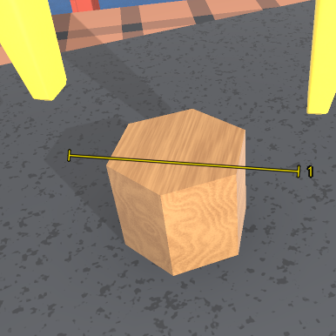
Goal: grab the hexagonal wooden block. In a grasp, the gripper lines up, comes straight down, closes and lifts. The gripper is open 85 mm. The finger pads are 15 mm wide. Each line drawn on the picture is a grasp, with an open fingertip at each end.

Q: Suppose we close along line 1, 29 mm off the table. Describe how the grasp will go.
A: It's held firmly, and lifts cleanly.
